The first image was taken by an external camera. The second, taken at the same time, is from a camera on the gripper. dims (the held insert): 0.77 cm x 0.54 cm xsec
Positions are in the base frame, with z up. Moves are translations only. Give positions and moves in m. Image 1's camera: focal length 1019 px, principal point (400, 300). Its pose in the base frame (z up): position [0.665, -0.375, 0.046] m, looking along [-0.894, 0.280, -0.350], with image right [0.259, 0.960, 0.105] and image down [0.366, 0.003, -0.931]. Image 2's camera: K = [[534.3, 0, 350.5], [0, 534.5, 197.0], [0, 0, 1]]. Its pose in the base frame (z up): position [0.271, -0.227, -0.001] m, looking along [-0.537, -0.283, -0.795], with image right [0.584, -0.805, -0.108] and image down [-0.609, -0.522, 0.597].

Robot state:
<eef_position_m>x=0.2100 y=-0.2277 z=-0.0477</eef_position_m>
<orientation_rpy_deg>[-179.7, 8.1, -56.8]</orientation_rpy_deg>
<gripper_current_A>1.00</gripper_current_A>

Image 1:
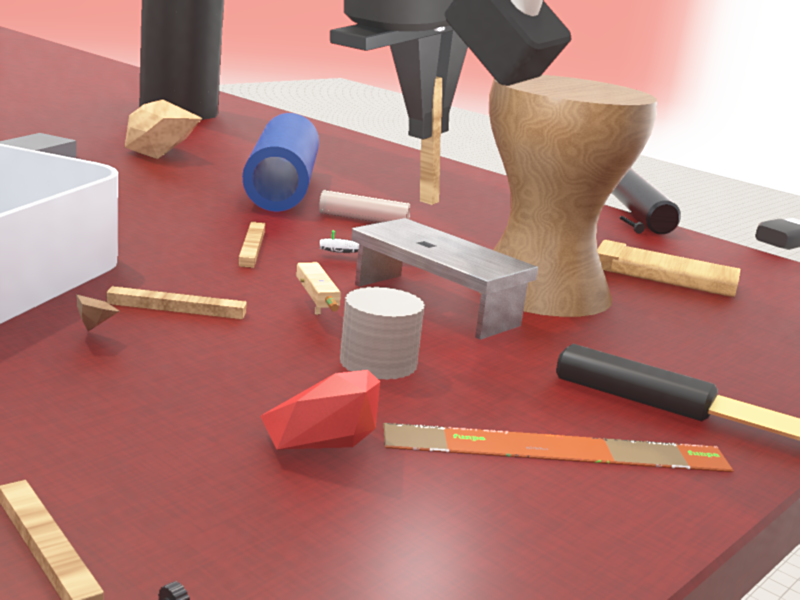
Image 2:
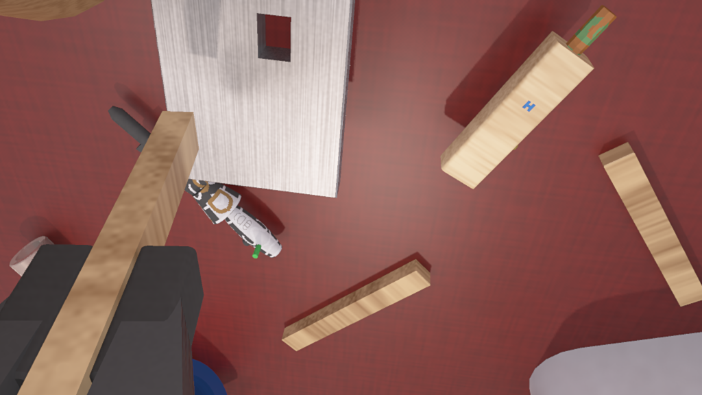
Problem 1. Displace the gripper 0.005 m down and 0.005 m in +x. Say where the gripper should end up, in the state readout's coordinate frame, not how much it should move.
x=0.2150 y=-0.2277 z=-0.0527
